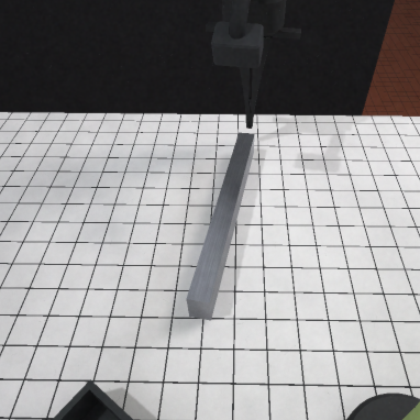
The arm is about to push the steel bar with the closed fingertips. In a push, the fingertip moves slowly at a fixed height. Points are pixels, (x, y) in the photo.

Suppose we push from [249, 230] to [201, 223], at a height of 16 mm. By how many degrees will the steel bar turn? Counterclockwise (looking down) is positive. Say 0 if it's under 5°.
-17

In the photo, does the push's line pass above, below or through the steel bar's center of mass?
Below it

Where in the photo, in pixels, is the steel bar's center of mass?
[227, 210]

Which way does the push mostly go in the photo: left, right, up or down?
left
